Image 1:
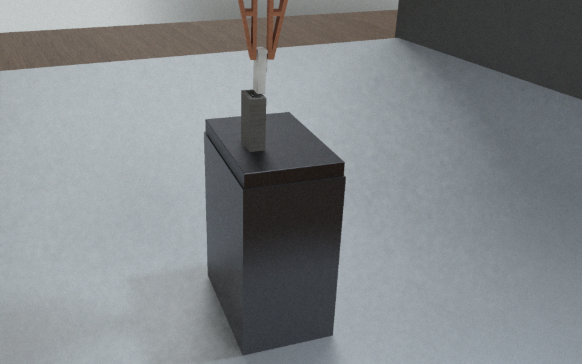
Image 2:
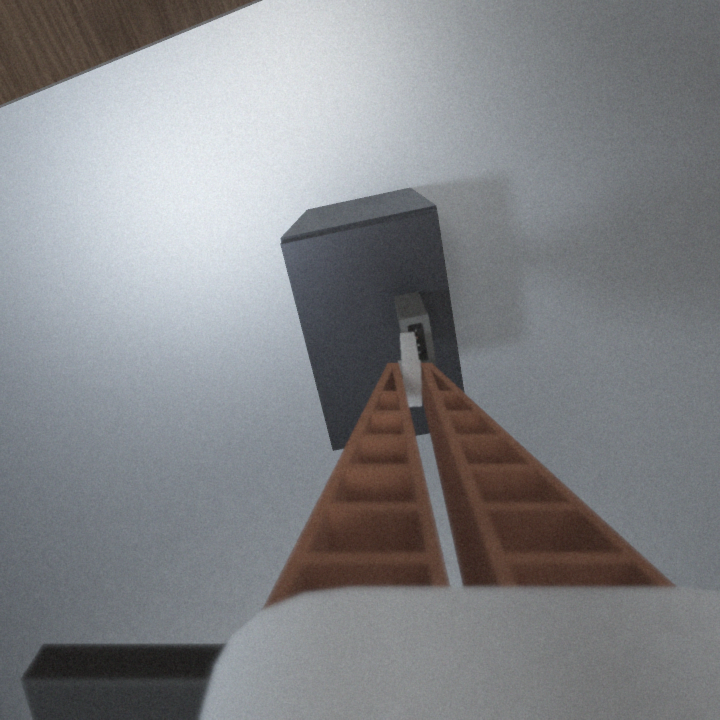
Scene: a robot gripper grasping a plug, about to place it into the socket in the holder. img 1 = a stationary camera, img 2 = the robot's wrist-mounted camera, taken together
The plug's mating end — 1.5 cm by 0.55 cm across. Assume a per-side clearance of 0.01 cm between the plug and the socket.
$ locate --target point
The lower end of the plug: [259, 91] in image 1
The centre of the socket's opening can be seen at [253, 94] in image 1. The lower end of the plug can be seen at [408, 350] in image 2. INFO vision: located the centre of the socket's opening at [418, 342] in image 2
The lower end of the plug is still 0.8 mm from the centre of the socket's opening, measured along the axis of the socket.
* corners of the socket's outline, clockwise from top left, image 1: [245, 91], [254, 90], [261, 97], [252, 98]
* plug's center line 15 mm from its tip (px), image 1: [259, 68]
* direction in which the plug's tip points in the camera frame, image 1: [-0.05, 0.94, 0.34]
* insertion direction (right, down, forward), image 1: [-0.04, 0.90, 0.43]
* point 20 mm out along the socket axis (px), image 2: [423, 361]
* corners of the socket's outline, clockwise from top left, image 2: [407, 325], [422, 322], [428, 359], [414, 362]
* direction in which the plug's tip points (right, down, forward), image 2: [0.03, -0.43, 0.90]
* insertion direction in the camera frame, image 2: [0.00, -0.36, 0.93]
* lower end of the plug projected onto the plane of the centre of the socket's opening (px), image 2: [407, 349]
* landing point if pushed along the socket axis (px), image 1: [259, 92]
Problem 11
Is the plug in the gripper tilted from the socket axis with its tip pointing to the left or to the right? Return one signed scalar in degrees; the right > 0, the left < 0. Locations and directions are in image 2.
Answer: 3
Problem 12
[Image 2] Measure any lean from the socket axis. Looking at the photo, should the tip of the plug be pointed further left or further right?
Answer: It should be pointed further left.
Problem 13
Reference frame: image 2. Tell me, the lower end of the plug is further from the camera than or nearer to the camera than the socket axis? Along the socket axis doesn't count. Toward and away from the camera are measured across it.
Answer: further
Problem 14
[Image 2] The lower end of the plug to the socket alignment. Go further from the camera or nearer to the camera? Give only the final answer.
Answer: nearer
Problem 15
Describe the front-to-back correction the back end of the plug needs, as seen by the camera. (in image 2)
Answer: Leaning toward the camera
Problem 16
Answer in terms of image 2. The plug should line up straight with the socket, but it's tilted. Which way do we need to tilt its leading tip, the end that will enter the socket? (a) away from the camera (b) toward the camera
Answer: a
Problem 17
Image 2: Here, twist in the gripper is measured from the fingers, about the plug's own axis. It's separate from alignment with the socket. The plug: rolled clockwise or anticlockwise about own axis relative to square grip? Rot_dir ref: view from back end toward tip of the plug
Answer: anticlockwise
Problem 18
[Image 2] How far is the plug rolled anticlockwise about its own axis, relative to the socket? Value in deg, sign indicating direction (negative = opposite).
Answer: -7
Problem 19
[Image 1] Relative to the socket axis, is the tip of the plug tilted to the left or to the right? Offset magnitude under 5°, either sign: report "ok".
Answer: ok
